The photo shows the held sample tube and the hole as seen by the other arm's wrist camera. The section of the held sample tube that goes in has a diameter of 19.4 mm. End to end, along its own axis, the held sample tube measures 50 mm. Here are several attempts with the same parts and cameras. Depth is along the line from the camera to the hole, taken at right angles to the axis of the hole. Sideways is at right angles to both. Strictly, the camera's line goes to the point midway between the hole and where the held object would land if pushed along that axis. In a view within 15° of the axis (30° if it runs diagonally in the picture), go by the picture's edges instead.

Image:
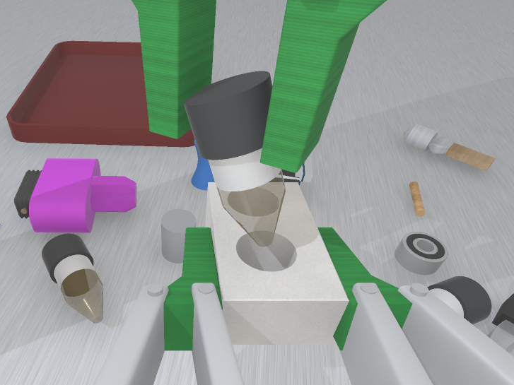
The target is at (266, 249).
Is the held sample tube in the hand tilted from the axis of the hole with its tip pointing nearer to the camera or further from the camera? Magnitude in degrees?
4° nearer
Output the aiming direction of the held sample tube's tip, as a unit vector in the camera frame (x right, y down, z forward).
[0.32, 0.81, 0.49]

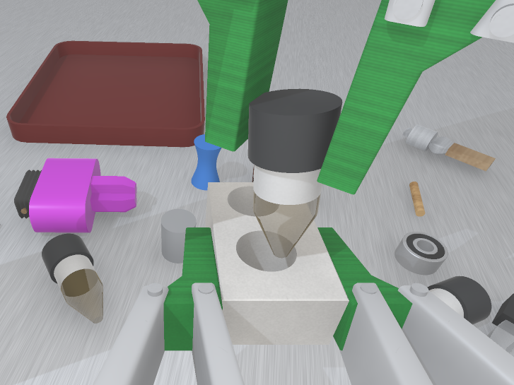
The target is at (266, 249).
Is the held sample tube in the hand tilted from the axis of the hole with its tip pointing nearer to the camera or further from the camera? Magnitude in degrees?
4° nearer
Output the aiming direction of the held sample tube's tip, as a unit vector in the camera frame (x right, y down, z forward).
[0.09, 0.82, 0.57]

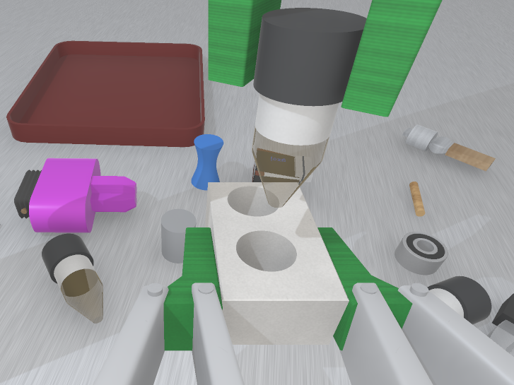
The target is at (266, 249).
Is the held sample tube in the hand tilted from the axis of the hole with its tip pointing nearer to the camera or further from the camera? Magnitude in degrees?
0°
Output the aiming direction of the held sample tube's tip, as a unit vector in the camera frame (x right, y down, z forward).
[0.00, 0.75, 0.66]

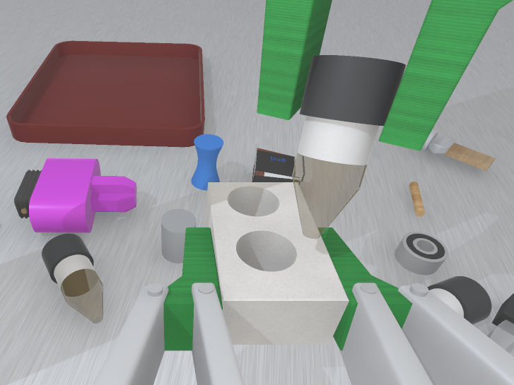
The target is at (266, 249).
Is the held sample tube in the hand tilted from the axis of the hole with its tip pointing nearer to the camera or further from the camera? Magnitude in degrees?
21° nearer
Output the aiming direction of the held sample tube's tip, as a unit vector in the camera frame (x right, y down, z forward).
[-0.12, 0.92, 0.36]

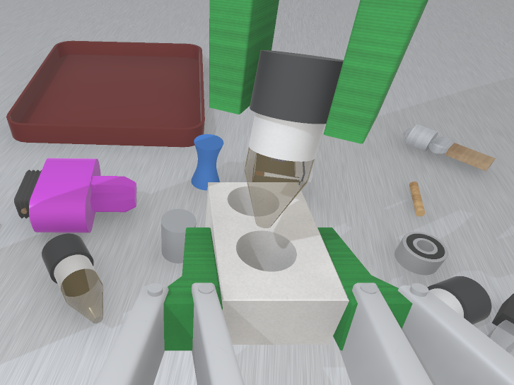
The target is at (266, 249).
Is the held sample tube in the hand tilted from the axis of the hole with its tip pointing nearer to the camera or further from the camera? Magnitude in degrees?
14° nearer
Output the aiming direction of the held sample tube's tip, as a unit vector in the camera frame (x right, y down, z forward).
[-0.11, 0.87, 0.48]

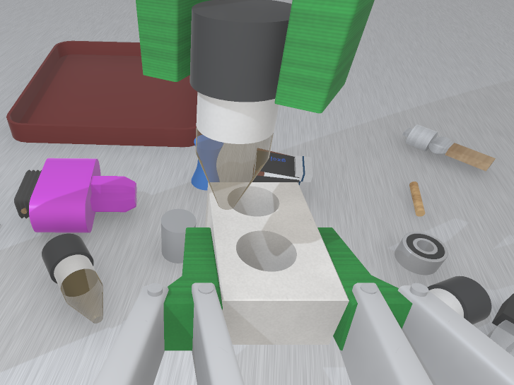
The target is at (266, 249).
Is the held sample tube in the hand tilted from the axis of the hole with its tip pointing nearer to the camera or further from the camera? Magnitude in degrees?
0°
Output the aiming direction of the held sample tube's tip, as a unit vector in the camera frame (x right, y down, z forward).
[0.00, 0.75, 0.66]

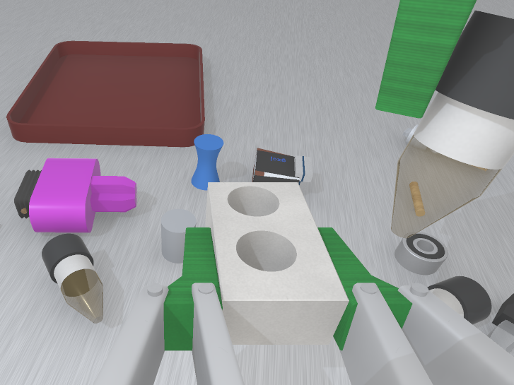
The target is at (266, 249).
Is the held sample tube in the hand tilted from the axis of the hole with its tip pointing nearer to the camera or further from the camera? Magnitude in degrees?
9° nearer
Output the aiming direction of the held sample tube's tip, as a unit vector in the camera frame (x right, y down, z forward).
[-0.19, 0.78, 0.59]

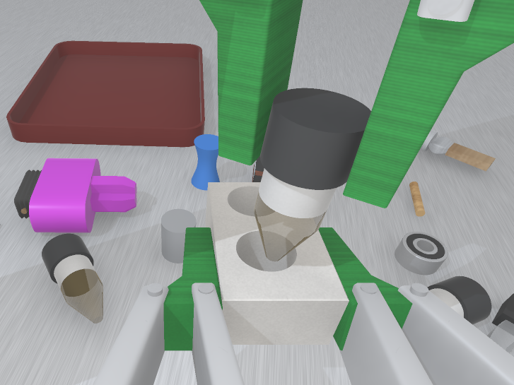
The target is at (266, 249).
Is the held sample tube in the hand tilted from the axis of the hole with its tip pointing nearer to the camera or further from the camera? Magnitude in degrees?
1° further
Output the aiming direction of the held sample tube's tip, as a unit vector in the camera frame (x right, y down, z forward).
[-0.06, 0.72, 0.69]
